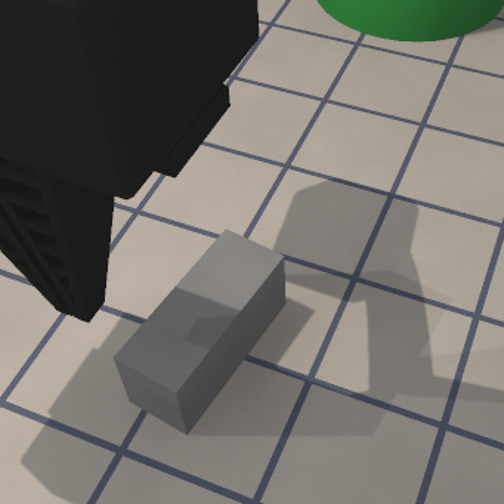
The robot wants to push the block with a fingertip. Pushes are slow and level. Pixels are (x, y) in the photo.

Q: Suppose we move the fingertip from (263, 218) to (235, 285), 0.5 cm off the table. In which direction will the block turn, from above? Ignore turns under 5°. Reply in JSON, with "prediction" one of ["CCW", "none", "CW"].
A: {"prediction": "none"}
